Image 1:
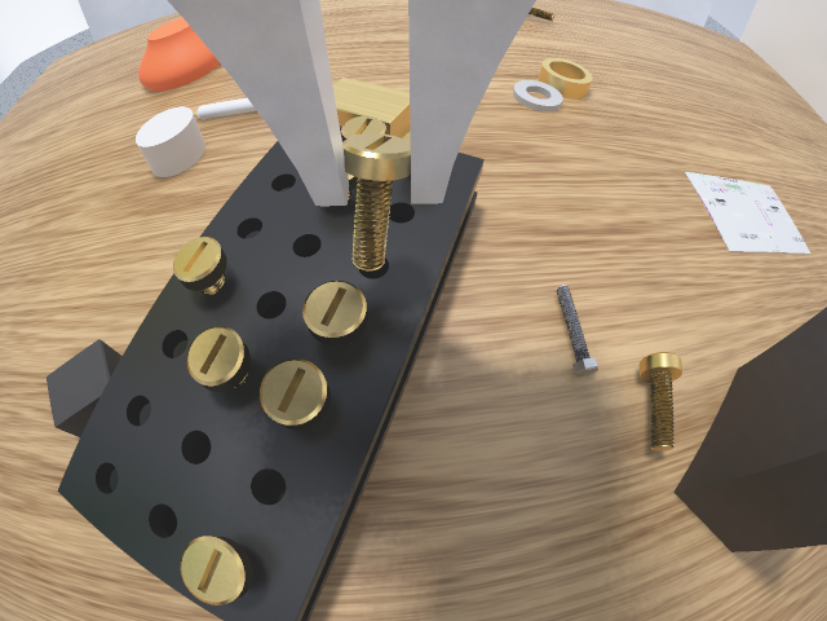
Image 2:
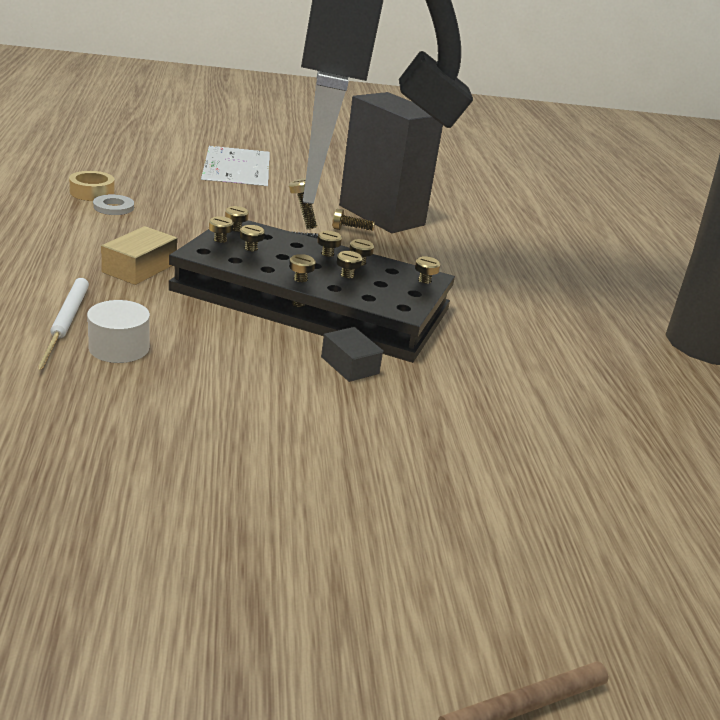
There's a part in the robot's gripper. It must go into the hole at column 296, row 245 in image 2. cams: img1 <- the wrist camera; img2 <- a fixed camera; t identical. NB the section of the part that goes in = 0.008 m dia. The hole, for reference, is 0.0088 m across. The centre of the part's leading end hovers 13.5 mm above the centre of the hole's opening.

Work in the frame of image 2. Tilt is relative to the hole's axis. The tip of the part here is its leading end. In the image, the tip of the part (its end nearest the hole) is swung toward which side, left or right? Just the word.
right

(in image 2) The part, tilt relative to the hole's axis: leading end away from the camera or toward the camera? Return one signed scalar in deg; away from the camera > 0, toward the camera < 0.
-7

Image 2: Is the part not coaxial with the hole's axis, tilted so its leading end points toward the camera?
yes

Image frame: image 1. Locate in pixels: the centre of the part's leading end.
(368, 262)

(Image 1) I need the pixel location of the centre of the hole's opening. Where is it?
(373, 265)

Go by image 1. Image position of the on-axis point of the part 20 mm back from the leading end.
(374, 187)

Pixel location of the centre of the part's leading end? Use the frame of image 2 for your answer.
(311, 227)

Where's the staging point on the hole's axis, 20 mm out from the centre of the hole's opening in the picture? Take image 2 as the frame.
(299, 216)

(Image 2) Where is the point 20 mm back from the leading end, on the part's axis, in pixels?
(304, 197)

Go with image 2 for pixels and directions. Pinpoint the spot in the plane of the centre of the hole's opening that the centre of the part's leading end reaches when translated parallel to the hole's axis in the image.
(309, 246)

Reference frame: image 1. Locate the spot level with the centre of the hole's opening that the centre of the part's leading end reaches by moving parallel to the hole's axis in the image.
(371, 291)
